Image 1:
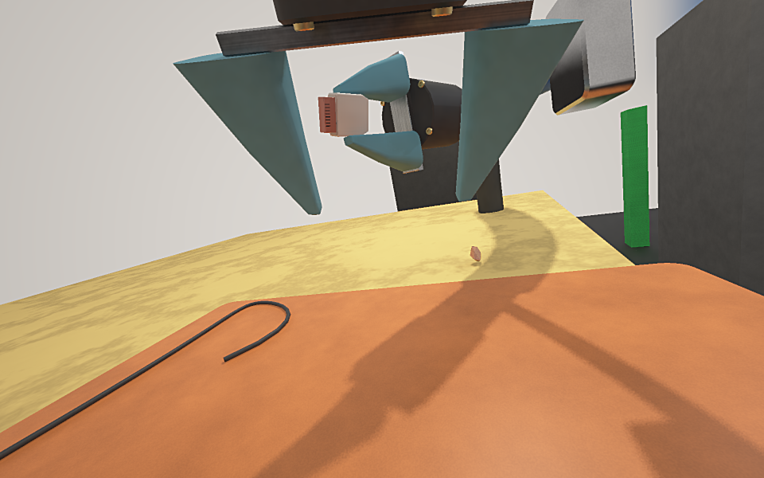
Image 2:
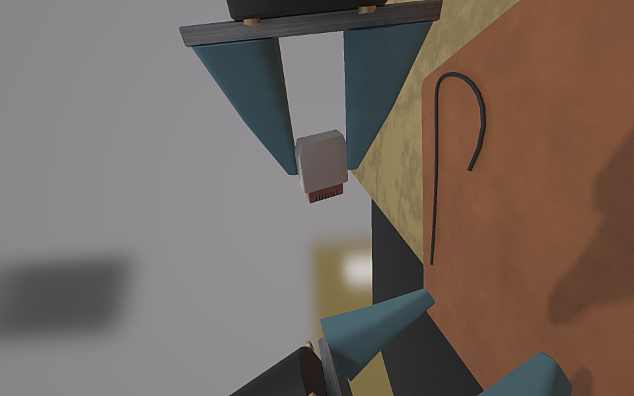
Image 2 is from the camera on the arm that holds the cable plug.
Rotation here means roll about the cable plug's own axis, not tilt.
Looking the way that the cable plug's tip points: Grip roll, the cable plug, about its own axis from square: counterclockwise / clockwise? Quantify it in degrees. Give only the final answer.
counterclockwise, 18.4 degrees
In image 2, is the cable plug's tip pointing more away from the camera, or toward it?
away
